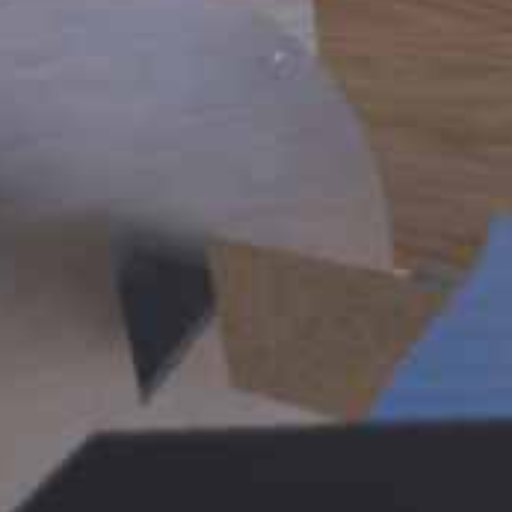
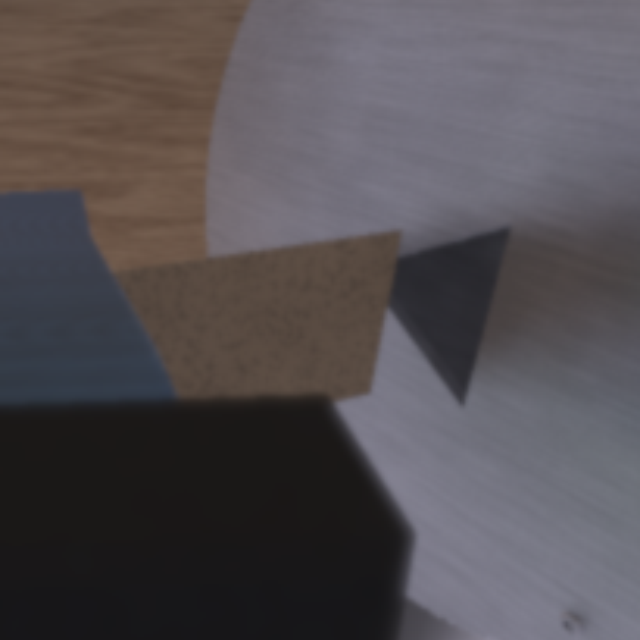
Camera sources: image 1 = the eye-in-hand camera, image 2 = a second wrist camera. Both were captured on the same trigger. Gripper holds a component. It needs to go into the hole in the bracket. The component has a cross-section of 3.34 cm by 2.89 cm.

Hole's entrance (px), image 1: [170, 310]
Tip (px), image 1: [250, 297]
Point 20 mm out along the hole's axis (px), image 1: [243, 332]
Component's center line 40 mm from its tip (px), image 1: [409, 335]
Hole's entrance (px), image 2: [439, 300]
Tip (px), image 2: [351, 297]
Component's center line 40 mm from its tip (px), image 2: [183, 327]
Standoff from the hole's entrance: 11.6 mm
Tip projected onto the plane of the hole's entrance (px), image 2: [394, 290]
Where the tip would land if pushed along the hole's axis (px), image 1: [209, 285]
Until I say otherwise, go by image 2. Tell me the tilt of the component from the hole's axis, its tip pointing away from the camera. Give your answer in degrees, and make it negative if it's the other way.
-1
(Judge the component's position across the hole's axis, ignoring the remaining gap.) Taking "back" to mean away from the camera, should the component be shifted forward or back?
forward
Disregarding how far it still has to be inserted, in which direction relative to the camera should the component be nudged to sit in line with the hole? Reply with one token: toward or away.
toward
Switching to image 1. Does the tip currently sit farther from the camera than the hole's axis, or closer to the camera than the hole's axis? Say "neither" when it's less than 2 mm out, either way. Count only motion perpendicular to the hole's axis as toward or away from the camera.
Farther
